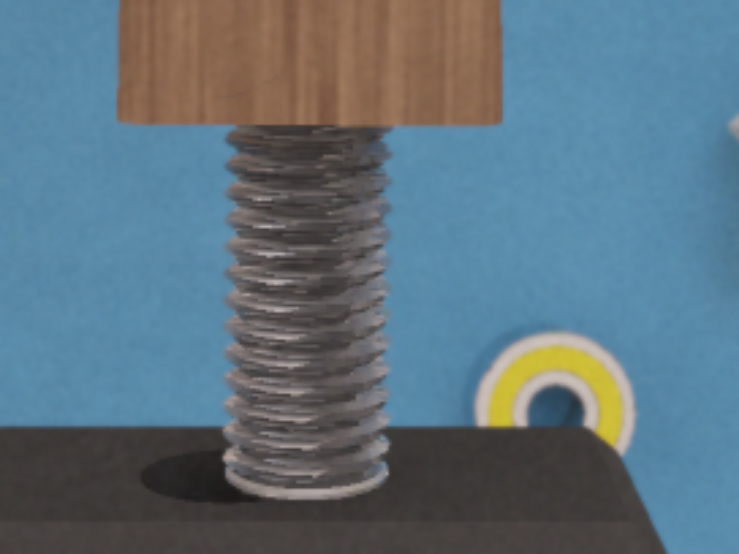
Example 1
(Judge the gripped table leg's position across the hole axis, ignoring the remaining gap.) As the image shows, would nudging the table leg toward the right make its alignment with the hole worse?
Yes
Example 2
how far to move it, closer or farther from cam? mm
farther, 1.1 mm
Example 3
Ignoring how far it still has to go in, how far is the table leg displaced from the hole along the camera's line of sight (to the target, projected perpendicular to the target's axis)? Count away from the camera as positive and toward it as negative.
-1.1 mm
